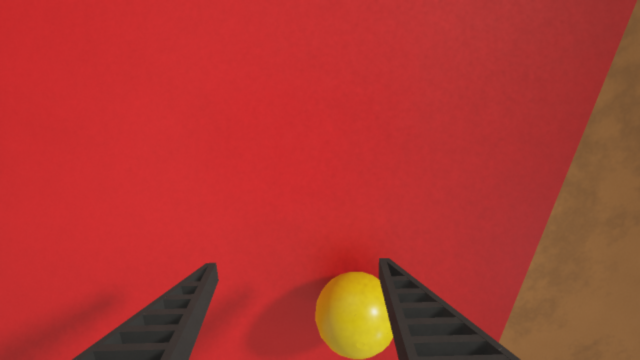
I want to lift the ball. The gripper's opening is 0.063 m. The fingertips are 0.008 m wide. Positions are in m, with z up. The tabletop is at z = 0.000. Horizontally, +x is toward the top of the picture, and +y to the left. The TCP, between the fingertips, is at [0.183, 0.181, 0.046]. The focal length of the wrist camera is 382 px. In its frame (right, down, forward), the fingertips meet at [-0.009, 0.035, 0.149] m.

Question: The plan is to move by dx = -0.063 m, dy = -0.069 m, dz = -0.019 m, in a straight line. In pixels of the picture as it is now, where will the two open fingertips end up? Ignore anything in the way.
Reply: [378, 357] and [505, 353]

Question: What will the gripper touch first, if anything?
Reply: The ball
